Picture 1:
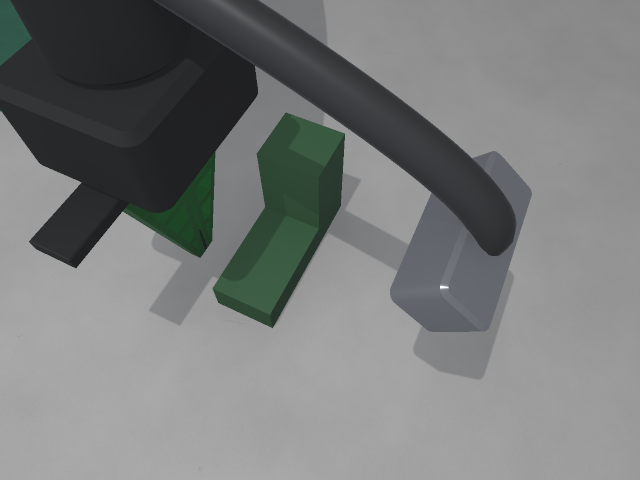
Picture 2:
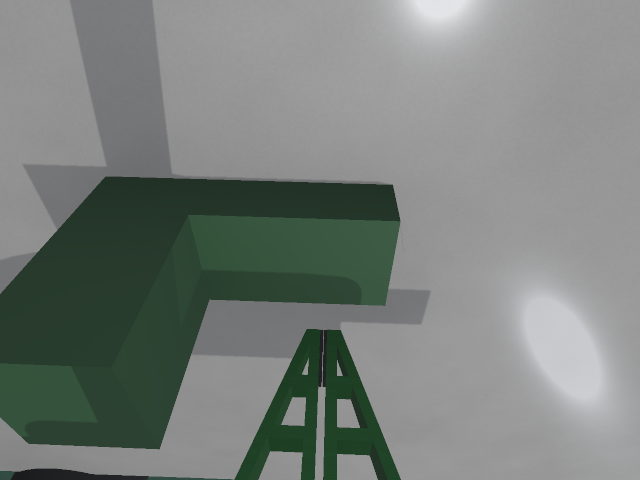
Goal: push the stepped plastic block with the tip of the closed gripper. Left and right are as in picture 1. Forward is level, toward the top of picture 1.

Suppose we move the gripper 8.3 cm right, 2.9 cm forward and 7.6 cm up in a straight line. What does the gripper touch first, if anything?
The stepped plastic block
